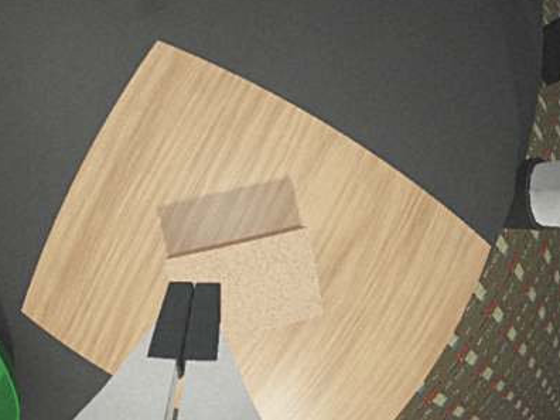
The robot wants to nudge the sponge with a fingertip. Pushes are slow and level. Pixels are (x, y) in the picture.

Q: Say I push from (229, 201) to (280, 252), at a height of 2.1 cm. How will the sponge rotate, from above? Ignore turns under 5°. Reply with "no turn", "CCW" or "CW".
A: CW
